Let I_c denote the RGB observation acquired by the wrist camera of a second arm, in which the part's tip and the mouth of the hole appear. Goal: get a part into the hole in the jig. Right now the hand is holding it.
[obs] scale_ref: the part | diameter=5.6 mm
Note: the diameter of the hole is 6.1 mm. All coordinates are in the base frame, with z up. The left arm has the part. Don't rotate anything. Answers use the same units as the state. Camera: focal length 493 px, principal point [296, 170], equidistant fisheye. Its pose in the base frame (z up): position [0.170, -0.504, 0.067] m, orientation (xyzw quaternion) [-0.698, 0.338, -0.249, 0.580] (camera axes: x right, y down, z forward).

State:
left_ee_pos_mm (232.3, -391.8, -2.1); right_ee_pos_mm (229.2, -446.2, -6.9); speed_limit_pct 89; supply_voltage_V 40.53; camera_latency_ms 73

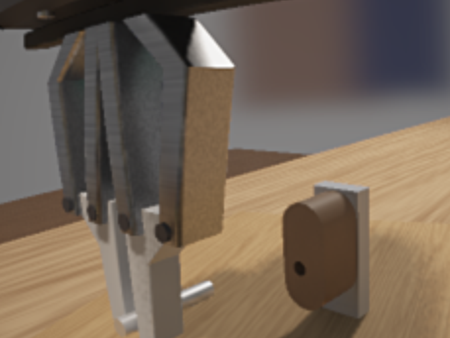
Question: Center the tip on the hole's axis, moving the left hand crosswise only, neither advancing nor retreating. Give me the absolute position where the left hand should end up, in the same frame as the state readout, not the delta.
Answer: (232.3, -391.6, -10.5)
